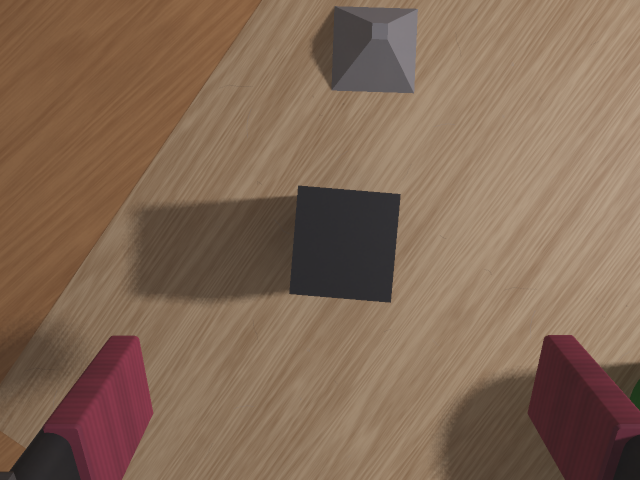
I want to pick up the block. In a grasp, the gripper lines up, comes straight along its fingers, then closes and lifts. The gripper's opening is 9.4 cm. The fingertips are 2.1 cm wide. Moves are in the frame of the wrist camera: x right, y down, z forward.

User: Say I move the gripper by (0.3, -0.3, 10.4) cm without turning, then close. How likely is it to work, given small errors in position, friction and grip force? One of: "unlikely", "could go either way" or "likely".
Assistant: could go either way
